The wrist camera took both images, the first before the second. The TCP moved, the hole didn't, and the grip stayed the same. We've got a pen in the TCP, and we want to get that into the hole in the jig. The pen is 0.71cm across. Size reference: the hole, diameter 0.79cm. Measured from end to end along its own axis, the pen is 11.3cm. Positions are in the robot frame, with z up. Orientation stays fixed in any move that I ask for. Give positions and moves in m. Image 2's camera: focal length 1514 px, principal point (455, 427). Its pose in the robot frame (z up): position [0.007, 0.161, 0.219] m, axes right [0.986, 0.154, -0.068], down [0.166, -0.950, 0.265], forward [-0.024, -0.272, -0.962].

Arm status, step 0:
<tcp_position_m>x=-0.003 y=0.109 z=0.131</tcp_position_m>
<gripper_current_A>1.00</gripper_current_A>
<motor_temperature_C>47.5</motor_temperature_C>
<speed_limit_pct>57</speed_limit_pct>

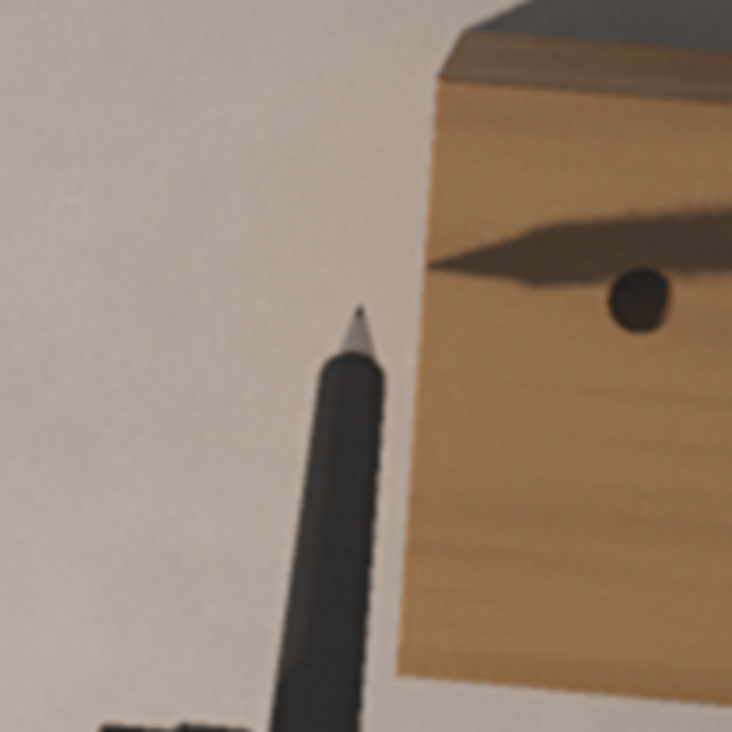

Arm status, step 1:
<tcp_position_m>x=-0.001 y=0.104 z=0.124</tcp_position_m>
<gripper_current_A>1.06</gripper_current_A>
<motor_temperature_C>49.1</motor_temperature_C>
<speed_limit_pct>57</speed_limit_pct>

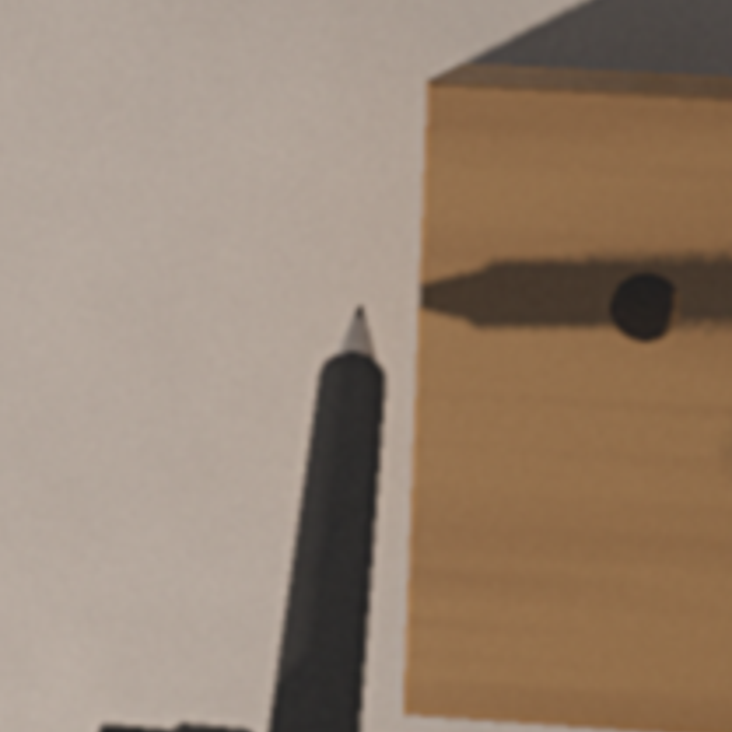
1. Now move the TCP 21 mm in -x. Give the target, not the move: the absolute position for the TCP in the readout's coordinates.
x=-0.022 y=0.104 z=0.124

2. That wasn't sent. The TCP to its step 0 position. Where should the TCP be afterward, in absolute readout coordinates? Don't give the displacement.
x=-0.003 y=0.109 z=0.131

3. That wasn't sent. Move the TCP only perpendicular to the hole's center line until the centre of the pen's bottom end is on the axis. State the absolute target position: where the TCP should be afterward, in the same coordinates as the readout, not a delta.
x=0.030 y=0.109 z=0.124
